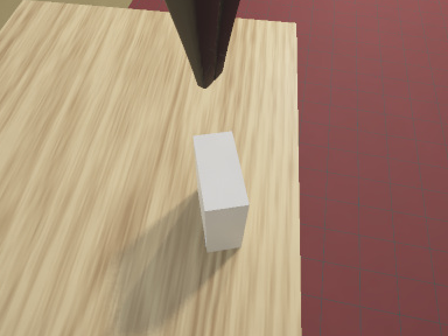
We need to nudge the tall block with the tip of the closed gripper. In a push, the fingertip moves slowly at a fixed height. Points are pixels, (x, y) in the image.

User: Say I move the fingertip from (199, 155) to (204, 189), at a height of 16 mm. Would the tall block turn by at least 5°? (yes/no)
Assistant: yes
